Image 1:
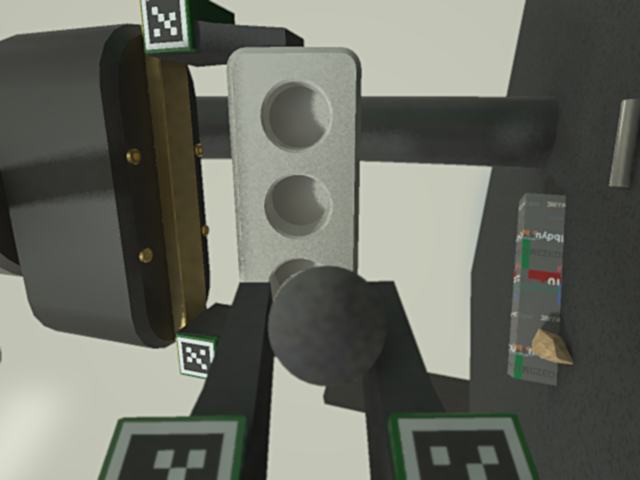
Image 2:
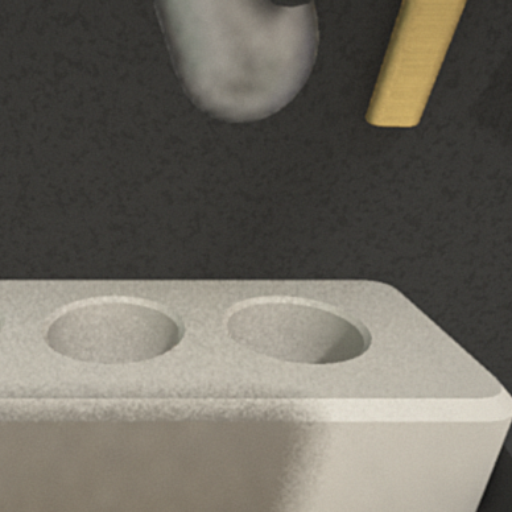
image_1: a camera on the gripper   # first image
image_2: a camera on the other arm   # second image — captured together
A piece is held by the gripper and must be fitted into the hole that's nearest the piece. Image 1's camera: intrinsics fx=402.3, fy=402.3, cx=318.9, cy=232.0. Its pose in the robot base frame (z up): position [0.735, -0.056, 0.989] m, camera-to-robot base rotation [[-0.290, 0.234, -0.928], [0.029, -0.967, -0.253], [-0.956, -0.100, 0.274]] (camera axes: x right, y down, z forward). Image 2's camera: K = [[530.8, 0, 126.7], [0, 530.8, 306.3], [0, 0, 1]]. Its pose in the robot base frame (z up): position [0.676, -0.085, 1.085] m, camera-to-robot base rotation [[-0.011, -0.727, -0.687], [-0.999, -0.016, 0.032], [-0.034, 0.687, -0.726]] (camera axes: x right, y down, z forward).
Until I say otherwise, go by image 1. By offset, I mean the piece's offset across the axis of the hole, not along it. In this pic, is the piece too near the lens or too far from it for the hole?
Too near

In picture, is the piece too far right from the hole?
Yes

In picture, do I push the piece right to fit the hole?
No

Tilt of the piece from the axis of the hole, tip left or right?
left

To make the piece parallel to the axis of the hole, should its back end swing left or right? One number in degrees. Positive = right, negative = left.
-3.2

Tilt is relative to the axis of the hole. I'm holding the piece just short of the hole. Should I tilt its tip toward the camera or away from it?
Toward the camera.
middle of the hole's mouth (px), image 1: (300,287)
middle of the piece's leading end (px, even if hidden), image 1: (309,305)
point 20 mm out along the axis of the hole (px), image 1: (297,315)
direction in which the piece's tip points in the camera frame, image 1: [-0.09, 0.11, 0.99]
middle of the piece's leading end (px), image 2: (262,117)
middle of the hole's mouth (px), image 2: (294,325)
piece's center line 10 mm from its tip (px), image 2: (240,37)
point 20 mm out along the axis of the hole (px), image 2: (315,192)
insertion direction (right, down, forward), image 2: [0.00, 0.90, 0.44]
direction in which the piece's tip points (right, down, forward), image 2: [0.36, 0.87, 0.33]
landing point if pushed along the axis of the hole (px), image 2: (241,314)
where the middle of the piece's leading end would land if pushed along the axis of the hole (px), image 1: (310,266)

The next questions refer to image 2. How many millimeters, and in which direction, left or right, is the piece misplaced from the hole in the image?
8 mm, left
